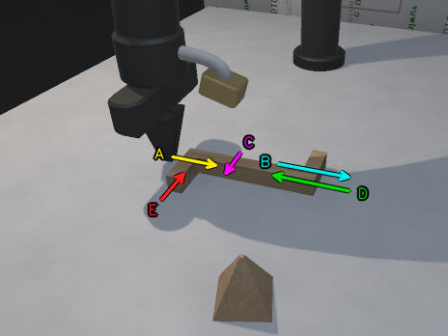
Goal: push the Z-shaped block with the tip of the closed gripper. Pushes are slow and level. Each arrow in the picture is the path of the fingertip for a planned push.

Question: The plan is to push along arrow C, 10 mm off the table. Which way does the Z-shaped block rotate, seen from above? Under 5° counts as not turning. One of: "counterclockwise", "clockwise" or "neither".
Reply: counterclockwise
